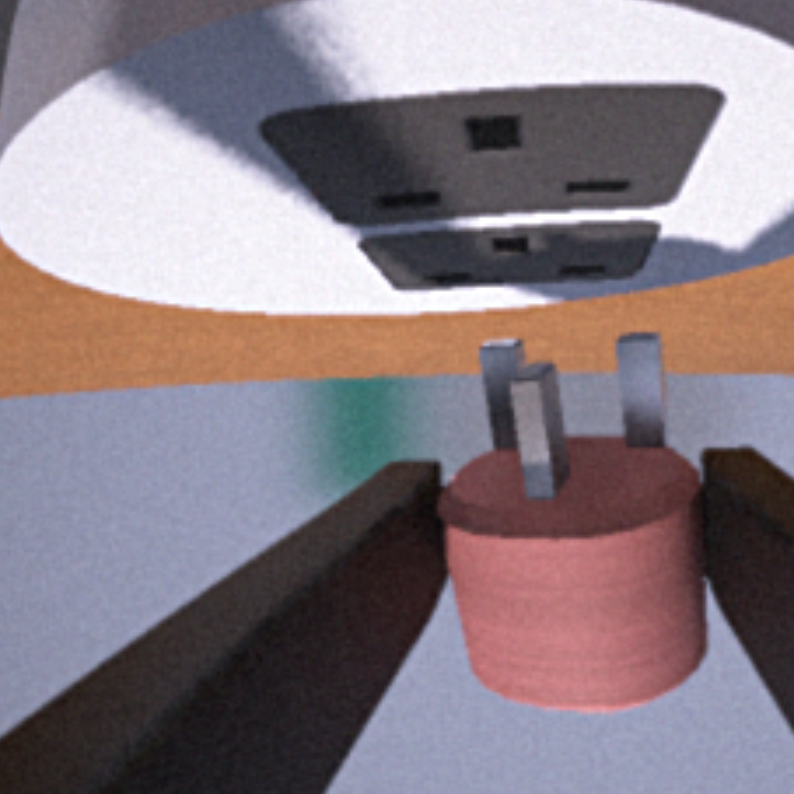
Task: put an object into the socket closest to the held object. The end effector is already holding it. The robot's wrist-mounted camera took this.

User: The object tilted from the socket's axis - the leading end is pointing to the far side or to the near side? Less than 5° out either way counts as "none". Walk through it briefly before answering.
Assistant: If it were straight, the object would be seen about 82° from end-on
It's seen about 104° from end-on
Its tail end leans 104 - 82 = 22° to the far side, so its leading end points to the near side
Answer: Near side

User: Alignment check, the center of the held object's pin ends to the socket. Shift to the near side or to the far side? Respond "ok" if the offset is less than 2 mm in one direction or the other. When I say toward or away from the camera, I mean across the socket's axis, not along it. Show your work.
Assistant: Leading end at [549, 354], socket at [512, 259]
Gap along the axis ≈ 15.9 mm
Pushed straight in, it lands at [543, 247]
Its miss has a component of 10.2 px to the near side
Scale that way ≈ 1.7 px/mm
Offset = 10.2 / 1.7 = 6.0 mm
Answer: Far side

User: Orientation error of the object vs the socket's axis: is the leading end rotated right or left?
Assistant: Left

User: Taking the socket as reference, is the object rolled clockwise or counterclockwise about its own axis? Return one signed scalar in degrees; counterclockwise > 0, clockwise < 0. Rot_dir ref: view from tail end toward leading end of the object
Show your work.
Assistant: Across its leading end, its midline runs from [458, 360] to [646, 350]
Matched to the socket, that would run from [451, 368] to [647, 342]
So it's rolled about 19° counterclockwise
Answer: +19

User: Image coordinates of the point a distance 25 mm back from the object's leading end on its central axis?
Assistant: [570, 512]

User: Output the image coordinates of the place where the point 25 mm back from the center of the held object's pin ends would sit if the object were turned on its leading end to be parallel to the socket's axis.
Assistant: [559, 530]

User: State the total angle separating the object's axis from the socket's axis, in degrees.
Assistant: 22
